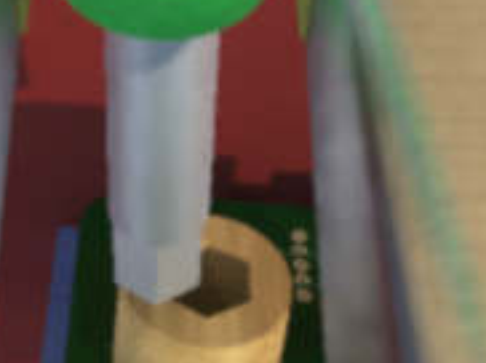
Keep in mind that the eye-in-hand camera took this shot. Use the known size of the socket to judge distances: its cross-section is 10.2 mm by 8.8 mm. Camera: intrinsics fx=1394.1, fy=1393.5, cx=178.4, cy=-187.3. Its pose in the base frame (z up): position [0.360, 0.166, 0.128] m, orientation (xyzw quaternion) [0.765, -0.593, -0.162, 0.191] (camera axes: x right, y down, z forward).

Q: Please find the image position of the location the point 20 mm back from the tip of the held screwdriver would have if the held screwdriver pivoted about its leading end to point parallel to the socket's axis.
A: [175, 111]

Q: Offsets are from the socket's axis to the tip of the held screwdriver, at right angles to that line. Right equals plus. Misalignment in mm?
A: -5.1 mm

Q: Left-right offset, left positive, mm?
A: 5.1 mm

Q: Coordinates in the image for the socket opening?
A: [206, 278]

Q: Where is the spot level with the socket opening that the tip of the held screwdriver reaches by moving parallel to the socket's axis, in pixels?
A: [155, 280]

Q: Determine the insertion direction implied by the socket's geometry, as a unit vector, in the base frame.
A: [-0.99, -0.16, 0.00]

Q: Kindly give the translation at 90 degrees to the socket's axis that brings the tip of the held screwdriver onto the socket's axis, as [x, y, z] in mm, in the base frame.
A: [0.8, -5.1, -0.9]

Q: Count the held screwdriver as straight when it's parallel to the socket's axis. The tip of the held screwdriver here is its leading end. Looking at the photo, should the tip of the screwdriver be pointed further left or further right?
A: It should be pointed further left.

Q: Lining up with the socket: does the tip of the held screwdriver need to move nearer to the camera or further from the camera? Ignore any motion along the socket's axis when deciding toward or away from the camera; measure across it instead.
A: further

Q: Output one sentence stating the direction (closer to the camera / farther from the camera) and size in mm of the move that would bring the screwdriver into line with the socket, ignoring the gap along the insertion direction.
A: Move it 1.3 mm farther from the camera.

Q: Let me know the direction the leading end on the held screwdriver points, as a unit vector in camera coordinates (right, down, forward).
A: [-0.02, 0.78, 0.63]

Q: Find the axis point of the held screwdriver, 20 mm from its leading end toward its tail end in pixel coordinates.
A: [160, 138]

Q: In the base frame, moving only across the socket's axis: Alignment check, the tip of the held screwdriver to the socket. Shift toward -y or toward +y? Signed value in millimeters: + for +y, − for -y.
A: -5.1

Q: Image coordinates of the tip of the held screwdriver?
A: [157, 265]

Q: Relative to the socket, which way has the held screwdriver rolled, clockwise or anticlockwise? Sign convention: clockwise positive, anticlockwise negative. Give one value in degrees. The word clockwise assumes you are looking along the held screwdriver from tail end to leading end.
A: -1

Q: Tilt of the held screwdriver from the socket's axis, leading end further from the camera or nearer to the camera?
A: further

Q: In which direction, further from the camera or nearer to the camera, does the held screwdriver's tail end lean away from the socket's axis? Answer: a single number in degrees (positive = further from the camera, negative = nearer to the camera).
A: -10

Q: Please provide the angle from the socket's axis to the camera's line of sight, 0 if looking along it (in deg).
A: 43
